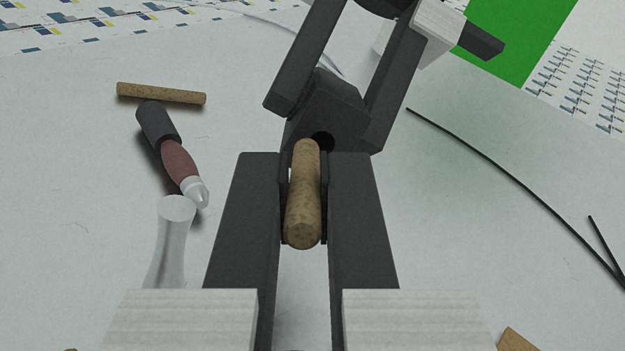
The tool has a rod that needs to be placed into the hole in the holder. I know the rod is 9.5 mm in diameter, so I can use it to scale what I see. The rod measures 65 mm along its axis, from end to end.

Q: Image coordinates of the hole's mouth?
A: (322, 143)
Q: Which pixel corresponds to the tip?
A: (306, 149)
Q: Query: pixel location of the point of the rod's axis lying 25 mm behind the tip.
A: (305, 174)
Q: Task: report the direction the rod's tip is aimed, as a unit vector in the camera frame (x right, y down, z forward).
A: [0.00, -0.38, 0.93]
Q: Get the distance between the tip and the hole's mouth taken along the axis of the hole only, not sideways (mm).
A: 7.5
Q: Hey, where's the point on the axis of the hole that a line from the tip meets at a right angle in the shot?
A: (322, 149)
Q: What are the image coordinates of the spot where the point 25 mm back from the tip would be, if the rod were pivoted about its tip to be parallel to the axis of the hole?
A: (305, 174)
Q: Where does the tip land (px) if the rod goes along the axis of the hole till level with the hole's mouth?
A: (306, 143)
